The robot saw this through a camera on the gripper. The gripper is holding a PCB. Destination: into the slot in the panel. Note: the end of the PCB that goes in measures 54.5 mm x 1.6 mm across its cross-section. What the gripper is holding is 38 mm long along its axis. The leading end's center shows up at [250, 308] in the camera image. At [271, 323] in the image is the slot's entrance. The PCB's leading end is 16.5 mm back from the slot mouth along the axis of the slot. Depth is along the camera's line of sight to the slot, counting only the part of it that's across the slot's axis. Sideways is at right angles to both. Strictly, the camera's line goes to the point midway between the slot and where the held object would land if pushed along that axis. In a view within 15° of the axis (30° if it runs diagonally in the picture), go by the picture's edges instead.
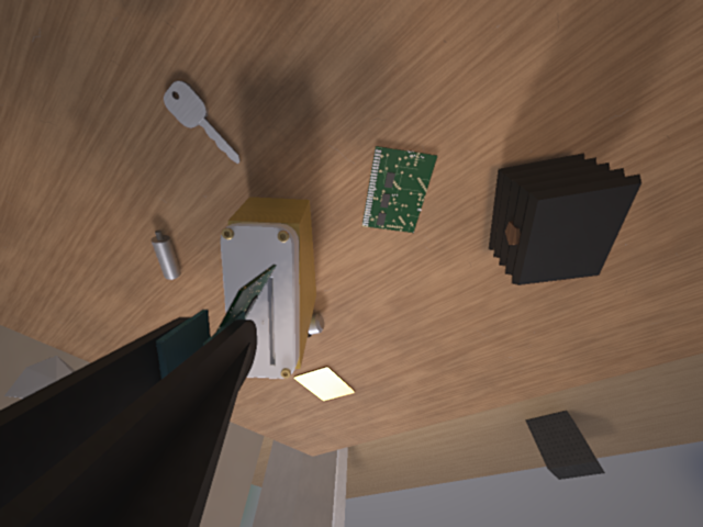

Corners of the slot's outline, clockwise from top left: [267, 277], [272, 277], [275, 365], [270, 365]
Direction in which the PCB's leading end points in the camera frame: [0.01, -0.23, 0.97]
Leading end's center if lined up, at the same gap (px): [260, 337]
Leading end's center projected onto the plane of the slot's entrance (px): [262, 296]
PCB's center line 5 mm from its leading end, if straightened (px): [246, 312]
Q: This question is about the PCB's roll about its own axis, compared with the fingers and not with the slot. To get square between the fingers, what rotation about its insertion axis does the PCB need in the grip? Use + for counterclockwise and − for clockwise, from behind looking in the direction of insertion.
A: 29°
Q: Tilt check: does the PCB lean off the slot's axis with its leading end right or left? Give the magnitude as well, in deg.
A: 0 degrees
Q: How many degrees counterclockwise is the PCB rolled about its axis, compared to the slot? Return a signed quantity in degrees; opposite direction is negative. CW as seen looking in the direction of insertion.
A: -29
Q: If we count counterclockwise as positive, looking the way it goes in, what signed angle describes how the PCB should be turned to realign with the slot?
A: 29°
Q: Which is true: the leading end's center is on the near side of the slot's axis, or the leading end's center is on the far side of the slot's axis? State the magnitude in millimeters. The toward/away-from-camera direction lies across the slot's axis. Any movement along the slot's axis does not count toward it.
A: Near side, 9.9 mm
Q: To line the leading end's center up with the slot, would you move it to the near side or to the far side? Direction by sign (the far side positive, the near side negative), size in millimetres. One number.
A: 9.9
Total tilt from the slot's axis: 0 degrees
